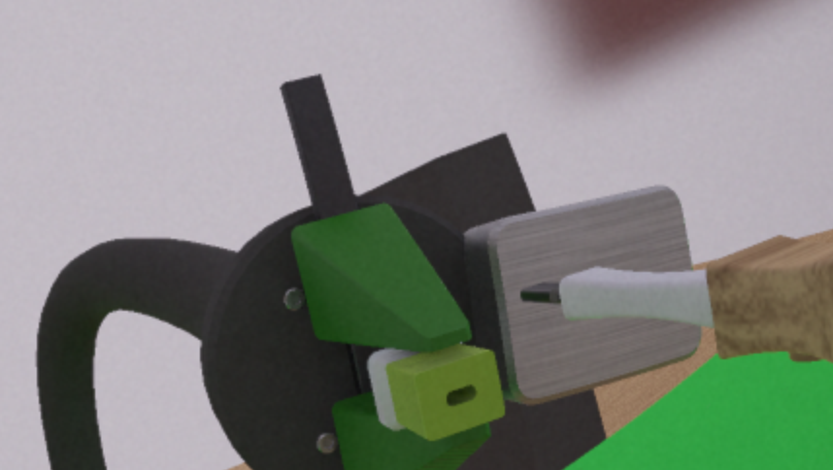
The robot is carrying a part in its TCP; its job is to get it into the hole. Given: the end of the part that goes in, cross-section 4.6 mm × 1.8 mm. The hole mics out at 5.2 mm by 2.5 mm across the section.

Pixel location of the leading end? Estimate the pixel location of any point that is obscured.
(531, 292)
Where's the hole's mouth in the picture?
(461, 395)
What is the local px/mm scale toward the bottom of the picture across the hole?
6.5
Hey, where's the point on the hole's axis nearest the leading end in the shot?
(510, 413)
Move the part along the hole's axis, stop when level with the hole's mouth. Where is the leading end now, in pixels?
(479, 290)
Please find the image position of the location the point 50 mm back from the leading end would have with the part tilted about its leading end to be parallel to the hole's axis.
(789, 294)
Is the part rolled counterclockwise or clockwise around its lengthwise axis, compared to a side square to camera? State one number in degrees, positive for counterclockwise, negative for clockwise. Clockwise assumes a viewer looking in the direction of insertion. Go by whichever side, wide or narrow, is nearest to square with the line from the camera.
16
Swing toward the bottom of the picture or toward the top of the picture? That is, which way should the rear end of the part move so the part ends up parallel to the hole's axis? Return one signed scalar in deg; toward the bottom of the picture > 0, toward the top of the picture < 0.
0
